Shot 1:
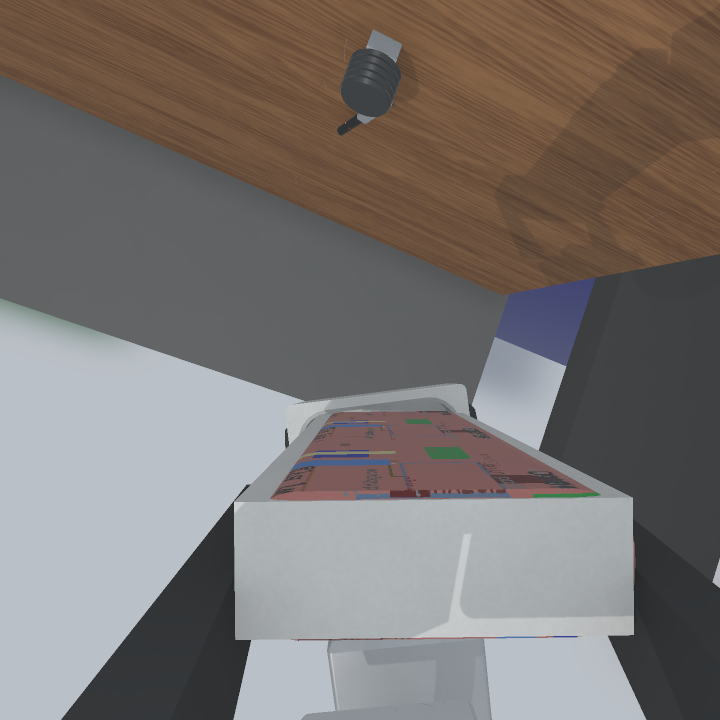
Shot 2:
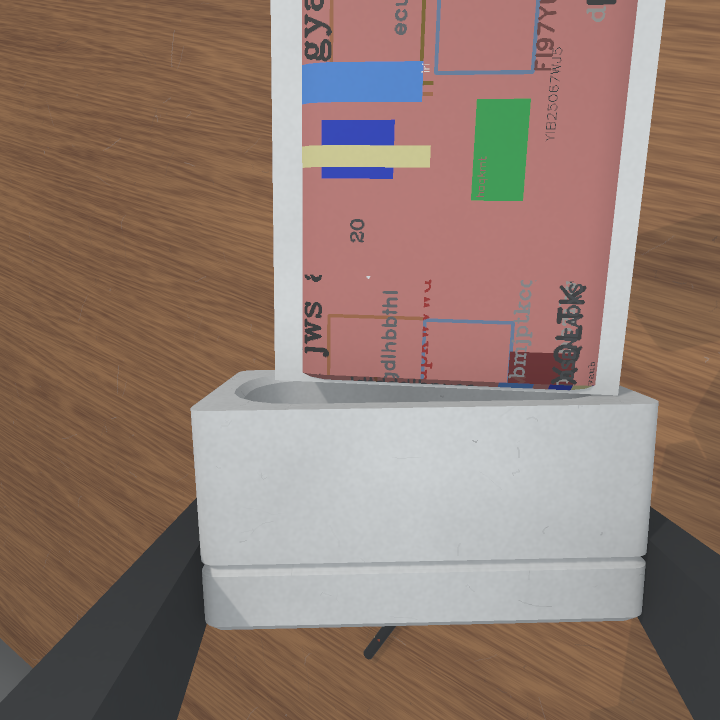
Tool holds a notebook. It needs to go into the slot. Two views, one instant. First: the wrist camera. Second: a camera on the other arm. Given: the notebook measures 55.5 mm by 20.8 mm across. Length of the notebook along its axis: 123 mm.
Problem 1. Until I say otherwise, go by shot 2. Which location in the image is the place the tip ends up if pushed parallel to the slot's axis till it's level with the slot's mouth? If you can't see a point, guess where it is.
[441, 383]
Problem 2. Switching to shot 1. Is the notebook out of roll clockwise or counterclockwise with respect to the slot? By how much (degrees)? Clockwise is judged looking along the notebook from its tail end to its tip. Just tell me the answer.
Clockwise, 7 degrees
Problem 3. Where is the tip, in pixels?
[393, 438]
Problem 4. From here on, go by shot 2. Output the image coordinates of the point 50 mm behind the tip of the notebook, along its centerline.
[458, 69]
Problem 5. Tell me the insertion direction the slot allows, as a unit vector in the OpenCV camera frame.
[0.01, 0.99, 0.16]
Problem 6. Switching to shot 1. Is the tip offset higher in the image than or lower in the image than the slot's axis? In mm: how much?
Higher, 1 mm
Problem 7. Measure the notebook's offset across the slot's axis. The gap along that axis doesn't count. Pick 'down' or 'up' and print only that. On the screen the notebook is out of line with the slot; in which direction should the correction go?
down
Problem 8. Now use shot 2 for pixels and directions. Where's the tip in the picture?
[442, 375]
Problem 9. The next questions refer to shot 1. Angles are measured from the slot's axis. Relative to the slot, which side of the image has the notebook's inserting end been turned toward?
Left
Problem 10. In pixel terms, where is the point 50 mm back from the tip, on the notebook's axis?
[401, 464]
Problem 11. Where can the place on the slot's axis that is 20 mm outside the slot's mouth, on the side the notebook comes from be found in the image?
[379, 447]
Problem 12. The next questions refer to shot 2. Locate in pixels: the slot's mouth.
[414, 384]
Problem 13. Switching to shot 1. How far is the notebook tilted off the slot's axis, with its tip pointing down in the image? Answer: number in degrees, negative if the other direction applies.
-2
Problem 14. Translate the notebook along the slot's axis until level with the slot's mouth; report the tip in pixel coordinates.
[392, 438]
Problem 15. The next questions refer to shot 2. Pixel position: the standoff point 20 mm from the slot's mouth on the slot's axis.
[415, 270]
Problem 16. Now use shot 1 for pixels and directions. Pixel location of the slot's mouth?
[380, 440]
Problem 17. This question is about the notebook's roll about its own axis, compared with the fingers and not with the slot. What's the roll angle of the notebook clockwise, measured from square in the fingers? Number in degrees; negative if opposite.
0
